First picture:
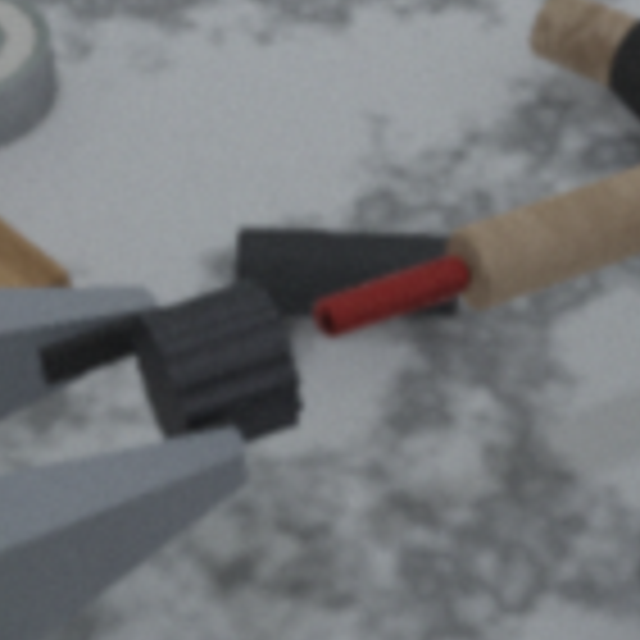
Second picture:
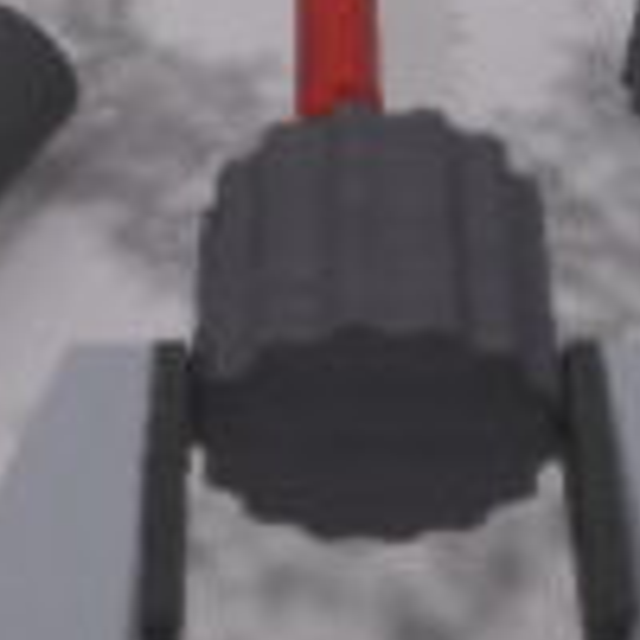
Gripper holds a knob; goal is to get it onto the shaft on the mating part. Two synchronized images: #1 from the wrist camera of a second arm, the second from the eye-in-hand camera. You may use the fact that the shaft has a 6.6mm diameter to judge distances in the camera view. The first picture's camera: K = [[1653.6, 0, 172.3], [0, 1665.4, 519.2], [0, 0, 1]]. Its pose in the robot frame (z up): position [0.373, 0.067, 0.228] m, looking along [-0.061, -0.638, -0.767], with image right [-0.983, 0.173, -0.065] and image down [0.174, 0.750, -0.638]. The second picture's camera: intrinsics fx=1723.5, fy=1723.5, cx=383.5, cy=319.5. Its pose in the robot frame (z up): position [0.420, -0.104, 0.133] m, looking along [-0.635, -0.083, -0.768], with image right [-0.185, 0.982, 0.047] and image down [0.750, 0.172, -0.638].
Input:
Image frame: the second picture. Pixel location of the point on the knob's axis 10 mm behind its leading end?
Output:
(375, 336)
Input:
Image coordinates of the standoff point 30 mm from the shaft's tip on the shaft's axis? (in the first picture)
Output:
(144, 383)
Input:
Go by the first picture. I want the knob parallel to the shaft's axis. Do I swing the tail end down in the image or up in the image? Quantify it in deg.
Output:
1 degree down
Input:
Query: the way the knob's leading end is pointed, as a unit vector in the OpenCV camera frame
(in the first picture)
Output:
[0.93, -0.32, 0.19]
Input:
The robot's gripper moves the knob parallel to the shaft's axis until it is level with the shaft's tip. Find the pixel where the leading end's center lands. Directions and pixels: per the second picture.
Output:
(369, 135)
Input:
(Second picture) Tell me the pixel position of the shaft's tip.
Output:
(340, 127)
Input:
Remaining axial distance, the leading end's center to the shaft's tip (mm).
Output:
9.4 mm
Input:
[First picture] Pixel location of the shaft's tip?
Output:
(318, 322)
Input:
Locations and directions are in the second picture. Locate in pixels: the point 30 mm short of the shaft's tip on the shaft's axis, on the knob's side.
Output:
(350, 458)
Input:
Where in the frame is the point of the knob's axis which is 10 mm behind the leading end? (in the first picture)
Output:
(212, 373)
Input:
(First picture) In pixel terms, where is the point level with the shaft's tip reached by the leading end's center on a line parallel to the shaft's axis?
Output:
(324, 334)
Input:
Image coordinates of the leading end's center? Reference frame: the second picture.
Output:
(373, 227)
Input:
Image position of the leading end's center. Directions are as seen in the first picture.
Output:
(271, 353)
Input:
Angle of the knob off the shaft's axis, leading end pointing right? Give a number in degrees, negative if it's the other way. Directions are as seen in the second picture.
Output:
1
